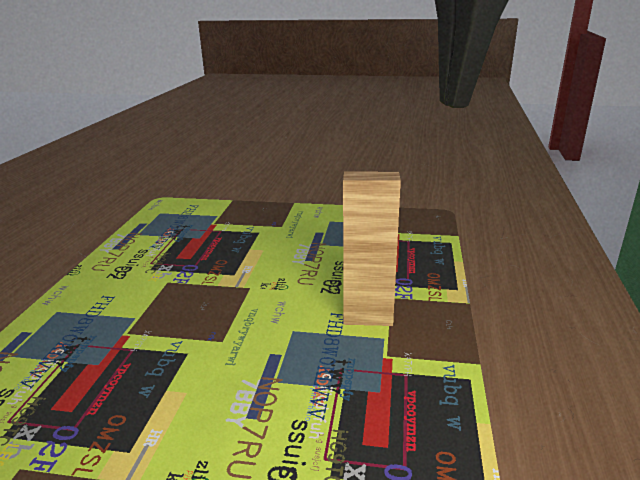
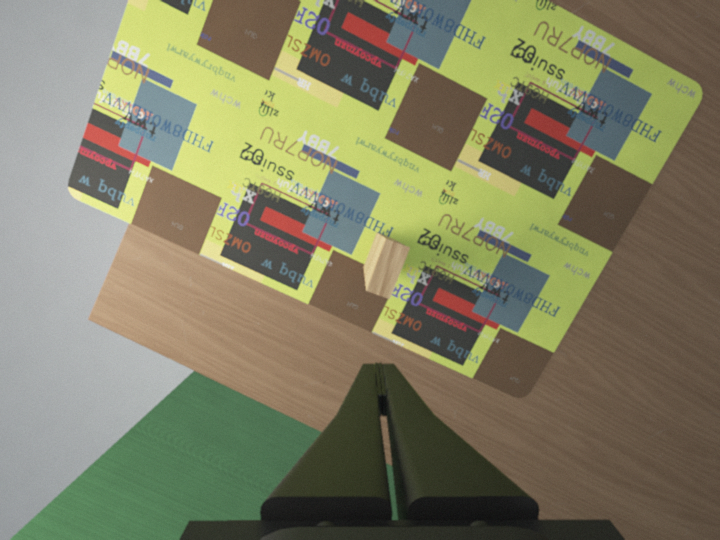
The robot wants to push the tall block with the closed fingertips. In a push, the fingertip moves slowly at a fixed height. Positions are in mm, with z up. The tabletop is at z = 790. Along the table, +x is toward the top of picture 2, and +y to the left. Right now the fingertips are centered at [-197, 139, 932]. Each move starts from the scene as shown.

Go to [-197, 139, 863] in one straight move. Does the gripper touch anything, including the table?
No.

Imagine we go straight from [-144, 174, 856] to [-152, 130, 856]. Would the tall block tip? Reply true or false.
true
